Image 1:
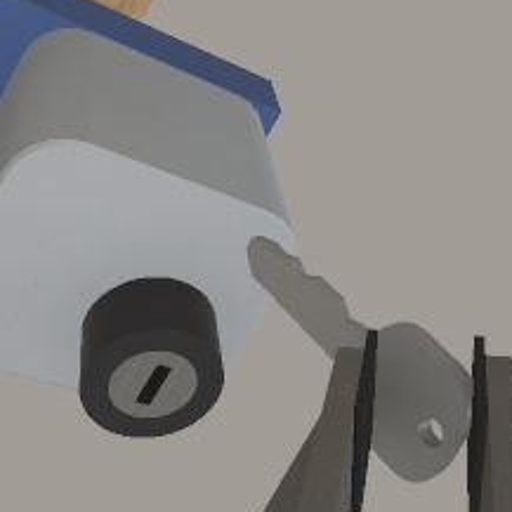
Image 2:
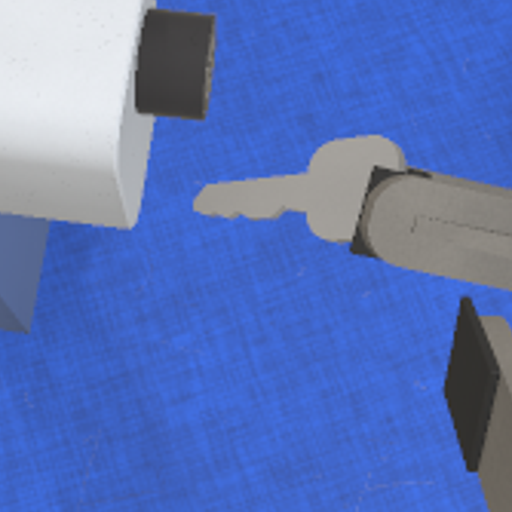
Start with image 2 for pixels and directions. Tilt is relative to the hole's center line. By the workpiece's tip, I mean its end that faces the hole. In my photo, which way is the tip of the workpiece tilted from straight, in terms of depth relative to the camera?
Away from the camera
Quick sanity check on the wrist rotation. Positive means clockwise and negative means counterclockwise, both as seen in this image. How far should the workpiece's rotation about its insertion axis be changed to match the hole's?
8°
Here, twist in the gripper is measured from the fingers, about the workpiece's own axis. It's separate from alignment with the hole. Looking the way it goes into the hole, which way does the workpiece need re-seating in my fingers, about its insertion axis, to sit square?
Counterclockwise
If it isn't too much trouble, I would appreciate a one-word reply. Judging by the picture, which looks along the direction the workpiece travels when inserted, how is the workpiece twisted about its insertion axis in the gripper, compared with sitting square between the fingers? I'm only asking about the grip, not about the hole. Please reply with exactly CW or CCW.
CW
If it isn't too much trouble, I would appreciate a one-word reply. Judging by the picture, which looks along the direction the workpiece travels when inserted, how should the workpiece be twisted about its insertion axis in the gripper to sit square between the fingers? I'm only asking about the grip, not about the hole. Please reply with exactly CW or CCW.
CCW
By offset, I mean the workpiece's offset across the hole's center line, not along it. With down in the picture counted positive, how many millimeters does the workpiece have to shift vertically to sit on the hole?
-27.5 mm
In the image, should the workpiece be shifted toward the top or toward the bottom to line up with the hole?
Toward the top
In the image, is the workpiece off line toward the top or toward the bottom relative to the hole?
Toward the bottom
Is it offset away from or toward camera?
Toward
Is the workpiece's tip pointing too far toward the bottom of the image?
Yes
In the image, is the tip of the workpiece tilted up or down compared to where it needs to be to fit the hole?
down
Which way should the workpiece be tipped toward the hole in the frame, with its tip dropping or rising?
rising
